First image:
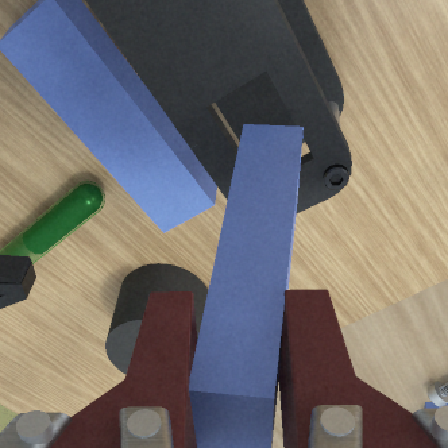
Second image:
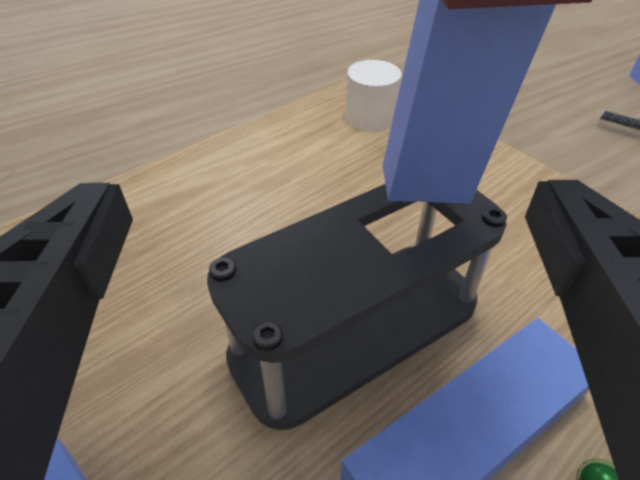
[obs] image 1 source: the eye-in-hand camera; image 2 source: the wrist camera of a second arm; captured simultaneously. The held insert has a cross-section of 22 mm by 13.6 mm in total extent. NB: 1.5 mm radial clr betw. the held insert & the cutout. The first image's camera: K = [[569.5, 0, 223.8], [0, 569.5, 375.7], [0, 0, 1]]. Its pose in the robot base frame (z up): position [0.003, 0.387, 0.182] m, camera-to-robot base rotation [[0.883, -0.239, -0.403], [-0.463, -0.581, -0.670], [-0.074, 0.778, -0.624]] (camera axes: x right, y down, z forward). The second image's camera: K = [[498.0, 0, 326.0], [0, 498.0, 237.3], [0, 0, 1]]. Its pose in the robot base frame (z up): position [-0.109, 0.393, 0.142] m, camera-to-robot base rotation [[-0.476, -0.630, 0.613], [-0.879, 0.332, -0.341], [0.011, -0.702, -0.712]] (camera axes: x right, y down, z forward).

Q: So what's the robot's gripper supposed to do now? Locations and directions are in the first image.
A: Tilt the held insert's rear end 4° right and 4° to the near side, pivoting on its leading end. Twist it 31° counterclockwise, as seen from its rear end. Move the held insert 2.9 mm left and 2.9 mm to the near side. Then push it straight in.

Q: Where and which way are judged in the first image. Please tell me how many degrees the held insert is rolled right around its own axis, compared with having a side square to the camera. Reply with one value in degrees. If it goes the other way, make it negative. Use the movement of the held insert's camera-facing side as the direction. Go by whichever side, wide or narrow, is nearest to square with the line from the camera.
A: -6
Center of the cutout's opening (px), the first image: [261, 133]
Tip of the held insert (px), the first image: [271, 167]
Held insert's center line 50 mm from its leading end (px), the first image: [247, 326]
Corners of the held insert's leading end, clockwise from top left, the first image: [243, 124], [303, 126], [296, 206], [244, 203]
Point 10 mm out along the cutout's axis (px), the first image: [260, 155]
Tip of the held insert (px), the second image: [425, 184]
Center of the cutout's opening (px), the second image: [411, 219]
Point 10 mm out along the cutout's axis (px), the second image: [416, 192]
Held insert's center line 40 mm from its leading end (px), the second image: [470, 44]
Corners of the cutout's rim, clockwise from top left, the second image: [357, 219], [425, 188], [464, 220], [394, 256]
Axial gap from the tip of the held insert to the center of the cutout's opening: 10.5 mm
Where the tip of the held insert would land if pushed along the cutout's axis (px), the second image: [419, 212]
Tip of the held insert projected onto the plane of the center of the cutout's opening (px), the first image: [272, 145]
